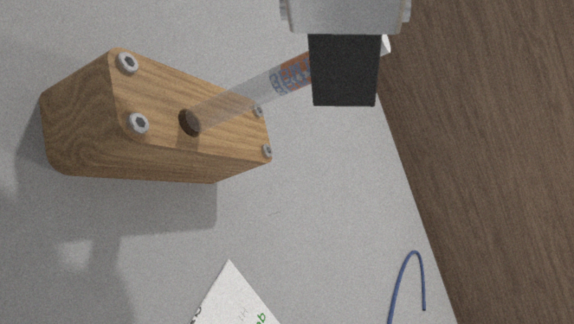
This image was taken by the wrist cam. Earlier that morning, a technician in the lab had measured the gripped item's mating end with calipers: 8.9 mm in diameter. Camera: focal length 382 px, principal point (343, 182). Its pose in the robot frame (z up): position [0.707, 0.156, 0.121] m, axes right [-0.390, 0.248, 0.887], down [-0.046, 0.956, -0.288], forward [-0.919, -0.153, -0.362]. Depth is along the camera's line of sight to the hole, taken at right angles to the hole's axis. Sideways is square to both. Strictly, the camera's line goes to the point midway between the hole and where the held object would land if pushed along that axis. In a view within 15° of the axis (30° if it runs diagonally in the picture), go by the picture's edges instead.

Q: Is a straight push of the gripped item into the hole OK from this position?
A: Yes. It's lined up and straight, so push it straight in.
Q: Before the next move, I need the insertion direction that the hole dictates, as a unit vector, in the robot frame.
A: [0.00, 0.00, -1.00]
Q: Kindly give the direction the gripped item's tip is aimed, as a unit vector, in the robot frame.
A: [0.00, 0.00, -1.00]
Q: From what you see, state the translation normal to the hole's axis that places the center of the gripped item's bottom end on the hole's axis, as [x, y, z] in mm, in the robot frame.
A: [0.1, 0.2, 0.0]
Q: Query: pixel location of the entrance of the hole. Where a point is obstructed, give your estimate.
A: (190, 123)
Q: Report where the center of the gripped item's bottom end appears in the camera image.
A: (194, 120)
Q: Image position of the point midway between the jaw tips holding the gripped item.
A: (344, 75)
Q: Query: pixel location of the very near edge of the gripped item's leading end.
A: (188, 123)
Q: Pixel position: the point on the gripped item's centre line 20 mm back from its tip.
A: (241, 99)
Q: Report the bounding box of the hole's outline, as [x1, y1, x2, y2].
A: [178, 109, 200, 136]
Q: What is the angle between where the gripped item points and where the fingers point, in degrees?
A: 62
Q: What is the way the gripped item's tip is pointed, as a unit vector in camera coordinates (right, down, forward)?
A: [-0.89, 0.28, 0.36]
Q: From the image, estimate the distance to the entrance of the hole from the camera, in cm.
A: 14.3 cm
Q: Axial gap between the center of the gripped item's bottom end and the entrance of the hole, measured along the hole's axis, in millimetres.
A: 2.1 mm
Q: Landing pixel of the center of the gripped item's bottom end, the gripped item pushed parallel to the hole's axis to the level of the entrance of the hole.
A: (190, 122)
